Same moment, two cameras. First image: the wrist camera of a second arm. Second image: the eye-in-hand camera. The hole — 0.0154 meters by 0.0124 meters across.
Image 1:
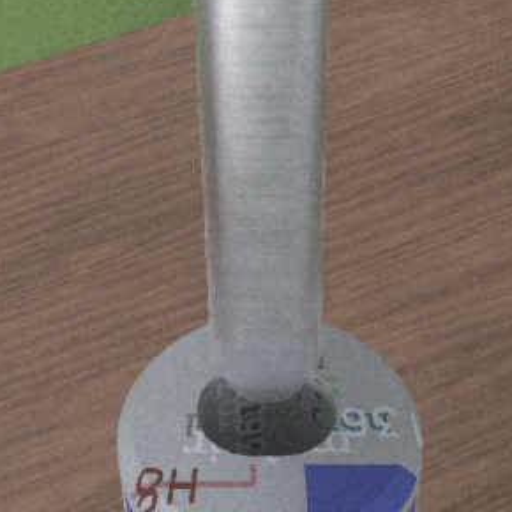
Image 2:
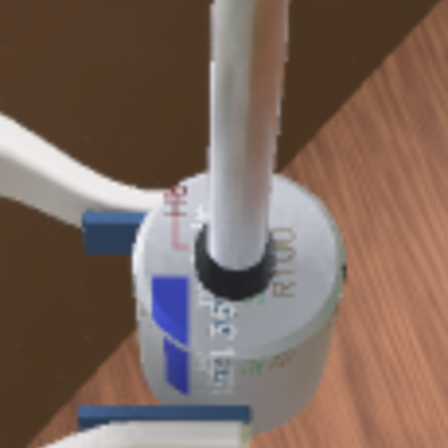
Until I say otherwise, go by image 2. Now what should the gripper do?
It's lined up and straight, so push it straight in.
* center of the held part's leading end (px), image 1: x=266, y=382
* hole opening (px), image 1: x=266, y=406
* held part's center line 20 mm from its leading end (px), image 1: x=263, y=218
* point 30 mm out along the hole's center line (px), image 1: x=262, y=154
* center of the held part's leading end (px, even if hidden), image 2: x=235, y=246
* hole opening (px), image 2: x=235, y=255
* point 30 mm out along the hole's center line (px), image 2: x=241, y=158
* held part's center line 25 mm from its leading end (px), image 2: x=241, y=165
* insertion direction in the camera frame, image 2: [0.00, 0.33, 0.94]
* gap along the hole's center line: 3 mm
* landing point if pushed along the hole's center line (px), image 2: x=235, y=255
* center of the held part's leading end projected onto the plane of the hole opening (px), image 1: x=266, y=406
